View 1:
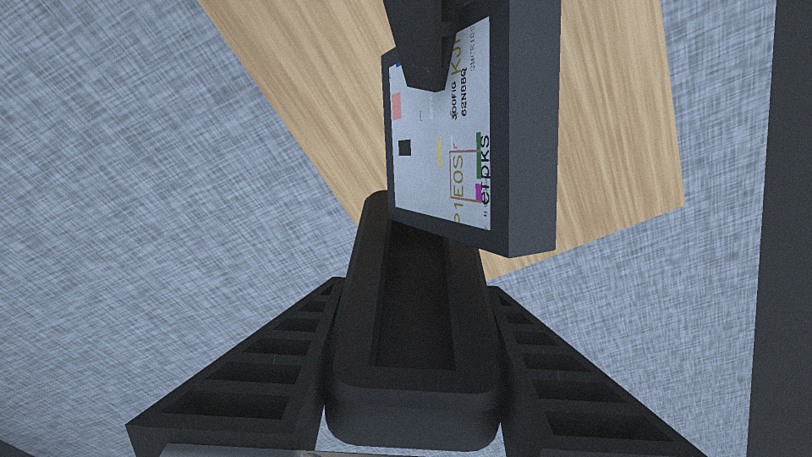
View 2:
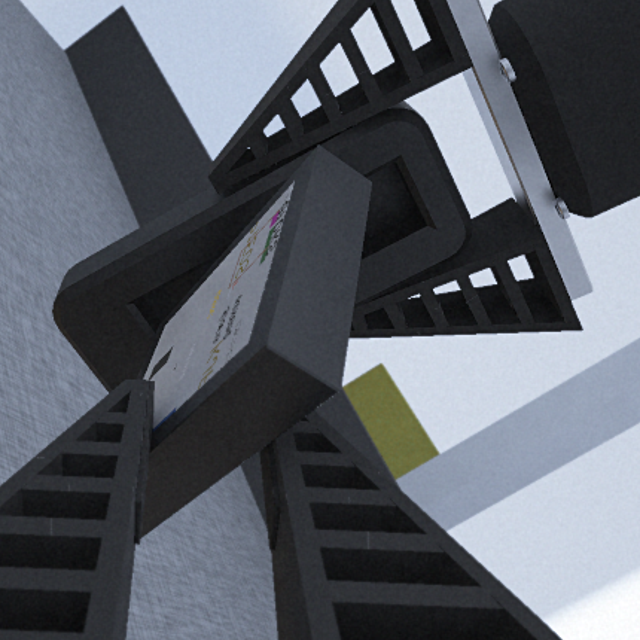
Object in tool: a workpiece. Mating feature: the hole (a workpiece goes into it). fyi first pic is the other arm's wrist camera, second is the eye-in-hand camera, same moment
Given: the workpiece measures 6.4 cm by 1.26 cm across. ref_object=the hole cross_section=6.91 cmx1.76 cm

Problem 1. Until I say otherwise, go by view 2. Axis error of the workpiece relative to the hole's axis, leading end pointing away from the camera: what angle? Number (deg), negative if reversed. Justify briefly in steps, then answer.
Leading end at [252, 262]
50 mm back along its center line: [193, 448]
If it were straight, that would be at [270, 394]
The difference has a component of 53.3 px further from the camera
At about 5.09 px/mm, that's 53.3 / 5.09 = 10.5 mm
Its rear end leans asin(10.5 / 50) = 12° that way, so its leading end points nearer to the camera
=> -12

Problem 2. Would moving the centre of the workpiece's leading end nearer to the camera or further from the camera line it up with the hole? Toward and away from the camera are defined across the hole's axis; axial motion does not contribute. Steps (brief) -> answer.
View 2: leading end at [252, 262], hole at [277, 268]
View 1: leading end at [453, 231], hole at [416, 269]
Let g be the gap along the axis, d the offset away from view 2's camera, and s the offset to the right in view 2
s ≈ -5.3 mm
In view 2 it looks -2.4 mm out along the axis: 0.43 g + 0.9 d + 0.03 s = -2.4
In view 1 it looks 11.4 mm out along the axis: 0.81 g + 0.17 d - 0.56 s = 11.4
Solving: g = 12.2 mm, d = -8.3 mm
=> further

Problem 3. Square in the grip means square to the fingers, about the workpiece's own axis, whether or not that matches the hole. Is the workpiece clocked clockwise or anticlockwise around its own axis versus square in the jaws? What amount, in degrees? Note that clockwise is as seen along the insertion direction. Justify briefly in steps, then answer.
Across its leading end, its midline runs from [228, 246] to [276, 277]
Square in the fingers, that would run from [224, 256] to [281, 268]
So it's rolled about 28° clockwise
=> 28 degrees clockwise

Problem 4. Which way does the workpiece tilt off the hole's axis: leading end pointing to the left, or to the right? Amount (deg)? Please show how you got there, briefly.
Leading end at [252, 262]
50 mm back along its center line: [193, 448]
If it were straight, that would be at [270, 394]
The difference has a component of 88.5 px to the left
At about 6.2 px/mm, that's 88.5 / 6.2 = 14.3 mm
Its rear end leans asin(14.3 / 50) = 17° that way, so its leading end points to the right
=> 17 degrees right

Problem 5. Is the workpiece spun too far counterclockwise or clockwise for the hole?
Counterclockwise

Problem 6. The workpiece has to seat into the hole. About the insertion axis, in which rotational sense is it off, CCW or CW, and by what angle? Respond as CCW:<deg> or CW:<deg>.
CCW:26
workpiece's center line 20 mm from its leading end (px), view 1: [452, 159]
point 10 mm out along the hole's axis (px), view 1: [419, 240]
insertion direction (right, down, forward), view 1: [-0.05, 0.86, 0.50]
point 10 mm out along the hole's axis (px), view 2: [281, 287]
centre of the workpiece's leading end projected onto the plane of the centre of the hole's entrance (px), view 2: [249, 240]
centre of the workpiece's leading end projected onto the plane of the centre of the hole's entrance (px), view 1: [449, 267]

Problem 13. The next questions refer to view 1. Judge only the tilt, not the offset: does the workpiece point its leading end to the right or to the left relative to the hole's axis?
right

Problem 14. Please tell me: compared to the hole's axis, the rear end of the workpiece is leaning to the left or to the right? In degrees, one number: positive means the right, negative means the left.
-8
